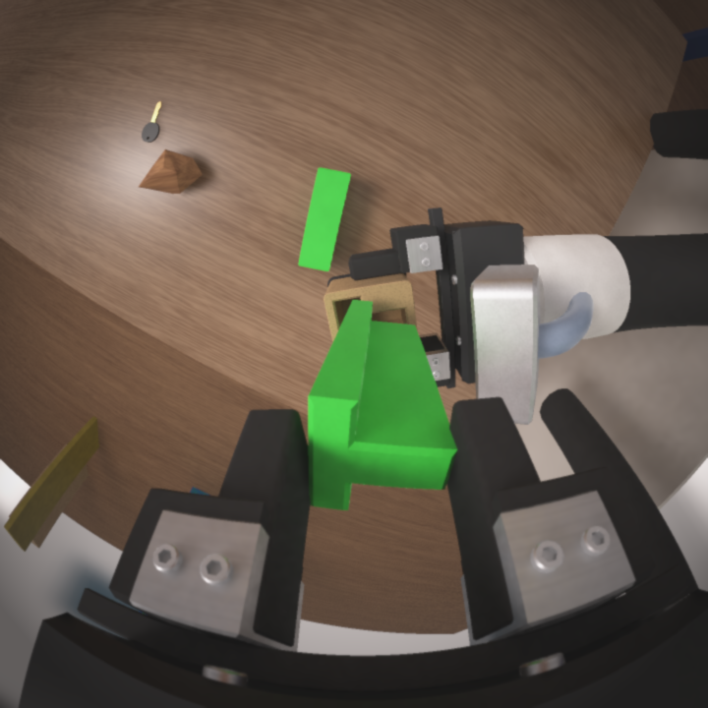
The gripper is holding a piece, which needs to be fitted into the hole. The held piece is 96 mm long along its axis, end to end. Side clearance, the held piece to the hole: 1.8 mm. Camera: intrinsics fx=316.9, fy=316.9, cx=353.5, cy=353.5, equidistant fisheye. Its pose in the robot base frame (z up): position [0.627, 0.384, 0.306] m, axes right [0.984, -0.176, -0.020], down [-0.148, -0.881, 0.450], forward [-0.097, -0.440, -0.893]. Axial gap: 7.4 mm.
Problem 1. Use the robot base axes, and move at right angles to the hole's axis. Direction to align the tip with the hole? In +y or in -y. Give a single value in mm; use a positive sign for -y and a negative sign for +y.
0
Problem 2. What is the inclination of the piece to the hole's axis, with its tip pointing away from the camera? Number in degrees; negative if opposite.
5
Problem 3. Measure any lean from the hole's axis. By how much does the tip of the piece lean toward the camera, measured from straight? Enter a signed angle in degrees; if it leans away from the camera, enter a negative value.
-5°
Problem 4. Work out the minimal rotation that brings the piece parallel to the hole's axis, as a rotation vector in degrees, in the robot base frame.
[5, 3, 0]
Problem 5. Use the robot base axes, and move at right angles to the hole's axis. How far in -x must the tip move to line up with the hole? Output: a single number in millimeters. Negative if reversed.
4
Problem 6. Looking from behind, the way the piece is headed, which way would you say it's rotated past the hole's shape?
Clockwise.
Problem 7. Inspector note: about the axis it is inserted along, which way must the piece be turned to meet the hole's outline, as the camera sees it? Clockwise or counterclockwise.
counterclockwise
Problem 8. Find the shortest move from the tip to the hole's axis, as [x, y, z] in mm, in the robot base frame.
[-3.8, 0.1, 0.0]
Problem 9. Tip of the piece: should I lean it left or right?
Left.
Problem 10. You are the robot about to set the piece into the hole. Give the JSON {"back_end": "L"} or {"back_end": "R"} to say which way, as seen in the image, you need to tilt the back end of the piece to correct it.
{"back_end": "R"}
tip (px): [382, 332]
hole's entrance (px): [373, 328]
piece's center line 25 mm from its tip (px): [382, 350]
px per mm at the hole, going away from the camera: 1.9
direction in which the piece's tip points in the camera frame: [0.08, -0.35, 0.93]
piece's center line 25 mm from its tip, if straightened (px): [385, 355]
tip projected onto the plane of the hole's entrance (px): [381, 327]
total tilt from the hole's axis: 6°
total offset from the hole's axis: 4 mm
